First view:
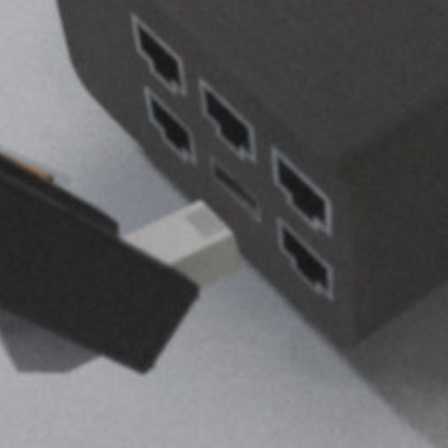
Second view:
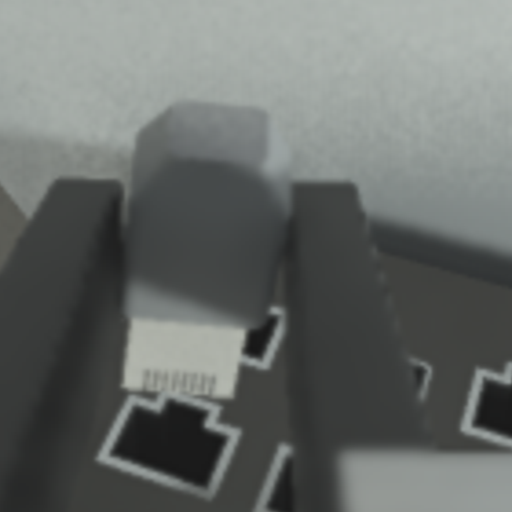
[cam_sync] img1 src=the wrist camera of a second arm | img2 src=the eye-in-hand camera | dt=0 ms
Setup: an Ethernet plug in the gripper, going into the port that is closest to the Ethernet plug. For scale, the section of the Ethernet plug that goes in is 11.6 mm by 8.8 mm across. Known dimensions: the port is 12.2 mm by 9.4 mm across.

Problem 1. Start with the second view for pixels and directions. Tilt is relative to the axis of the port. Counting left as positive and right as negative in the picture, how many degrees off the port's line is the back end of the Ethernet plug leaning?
-8°
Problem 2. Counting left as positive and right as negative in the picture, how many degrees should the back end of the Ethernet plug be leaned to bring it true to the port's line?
8°
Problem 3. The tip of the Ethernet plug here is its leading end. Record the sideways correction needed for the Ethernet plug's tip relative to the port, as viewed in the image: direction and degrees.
Right, 8°
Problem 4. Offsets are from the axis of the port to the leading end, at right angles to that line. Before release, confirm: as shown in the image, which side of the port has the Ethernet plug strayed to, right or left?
Right
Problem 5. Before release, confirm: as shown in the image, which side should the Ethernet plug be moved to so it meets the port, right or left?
Left
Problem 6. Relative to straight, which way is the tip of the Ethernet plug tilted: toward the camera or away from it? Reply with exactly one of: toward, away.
away
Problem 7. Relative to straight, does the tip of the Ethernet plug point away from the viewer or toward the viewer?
away
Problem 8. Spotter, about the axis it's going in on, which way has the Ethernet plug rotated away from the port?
Counterclockwise
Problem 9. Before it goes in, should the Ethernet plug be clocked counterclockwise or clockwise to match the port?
clockwise
